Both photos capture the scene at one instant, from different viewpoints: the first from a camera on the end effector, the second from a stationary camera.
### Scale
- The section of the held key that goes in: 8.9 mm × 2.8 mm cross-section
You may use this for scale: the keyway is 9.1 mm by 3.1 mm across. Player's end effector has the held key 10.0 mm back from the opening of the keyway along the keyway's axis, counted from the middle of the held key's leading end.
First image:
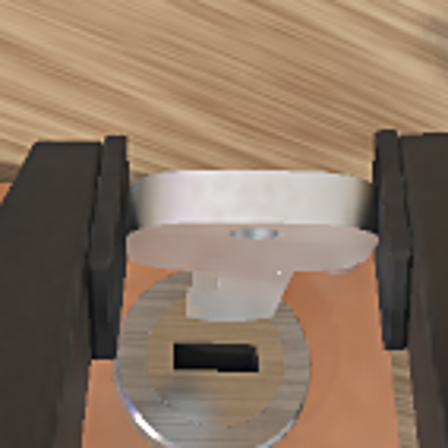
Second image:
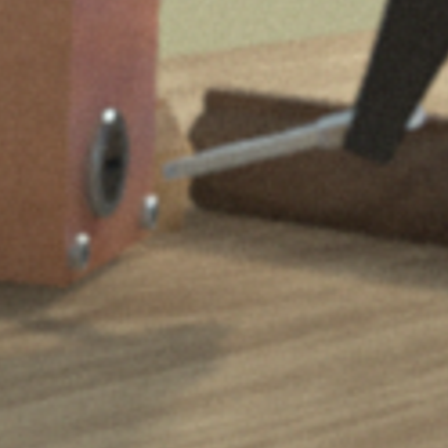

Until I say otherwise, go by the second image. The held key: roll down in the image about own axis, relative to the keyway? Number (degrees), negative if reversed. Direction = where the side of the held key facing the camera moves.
-1
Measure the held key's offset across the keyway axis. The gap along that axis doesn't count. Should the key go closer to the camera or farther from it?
Closer
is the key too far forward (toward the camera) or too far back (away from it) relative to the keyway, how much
too far back, 1 mm
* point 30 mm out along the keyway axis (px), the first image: (286, 212)
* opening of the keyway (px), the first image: (215, 357)
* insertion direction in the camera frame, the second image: [-0.89, -0.08, 0.44]
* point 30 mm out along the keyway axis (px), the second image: (264, 180)
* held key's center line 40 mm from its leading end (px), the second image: (369, 122)
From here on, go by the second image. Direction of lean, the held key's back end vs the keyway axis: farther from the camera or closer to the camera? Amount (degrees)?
farther, 6 degrees
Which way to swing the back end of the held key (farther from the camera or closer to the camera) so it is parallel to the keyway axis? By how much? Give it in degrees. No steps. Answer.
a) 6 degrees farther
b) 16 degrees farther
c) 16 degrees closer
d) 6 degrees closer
d
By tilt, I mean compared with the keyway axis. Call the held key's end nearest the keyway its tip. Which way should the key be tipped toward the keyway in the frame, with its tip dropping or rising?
rising
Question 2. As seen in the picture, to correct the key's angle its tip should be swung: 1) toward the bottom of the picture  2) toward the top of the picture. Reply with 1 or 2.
2
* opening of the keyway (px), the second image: (112, 164)
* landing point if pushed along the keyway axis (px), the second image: (114, 166)
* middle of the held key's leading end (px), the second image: (164, 171)
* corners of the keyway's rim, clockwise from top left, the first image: (173, 341), (257, 345), (258, 373), (173, 370)
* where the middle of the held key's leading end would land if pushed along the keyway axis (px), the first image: (205, 351)
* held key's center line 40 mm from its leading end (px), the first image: (251, 224)
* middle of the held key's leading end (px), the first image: (226, 307)
